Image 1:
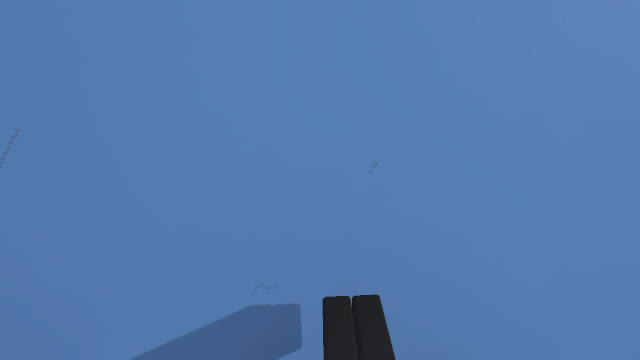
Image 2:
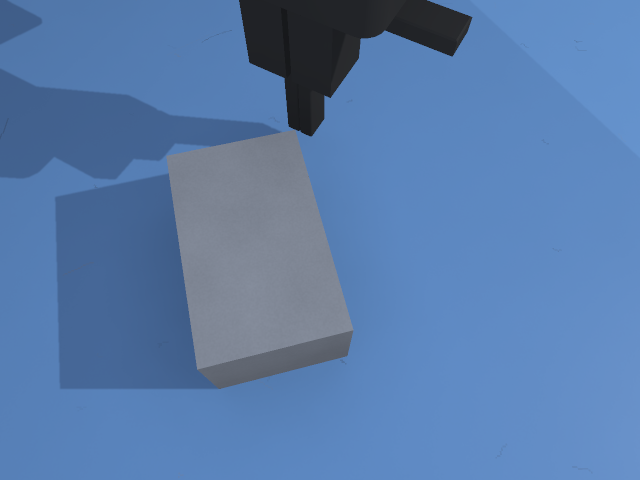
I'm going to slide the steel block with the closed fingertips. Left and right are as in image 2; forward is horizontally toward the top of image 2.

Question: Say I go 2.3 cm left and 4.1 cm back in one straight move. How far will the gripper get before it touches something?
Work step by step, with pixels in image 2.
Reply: Path of the gripper's tip: (306, 123) to (247, 206)
Height above the table: 1.2 cm to 1.2 cm
After 1.5 cm, a finger hits the steel block at (294, 131).
Answer: About 1.5 cm
